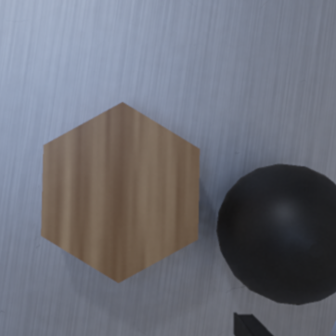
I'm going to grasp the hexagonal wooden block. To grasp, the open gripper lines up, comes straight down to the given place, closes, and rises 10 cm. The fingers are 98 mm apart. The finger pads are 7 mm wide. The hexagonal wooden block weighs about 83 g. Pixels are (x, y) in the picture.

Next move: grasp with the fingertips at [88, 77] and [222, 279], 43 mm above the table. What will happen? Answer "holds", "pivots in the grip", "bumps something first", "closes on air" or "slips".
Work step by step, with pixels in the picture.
Way in: clear.
Between the pads: nothing. They close 6 mm short of it.
Answer: closes on air
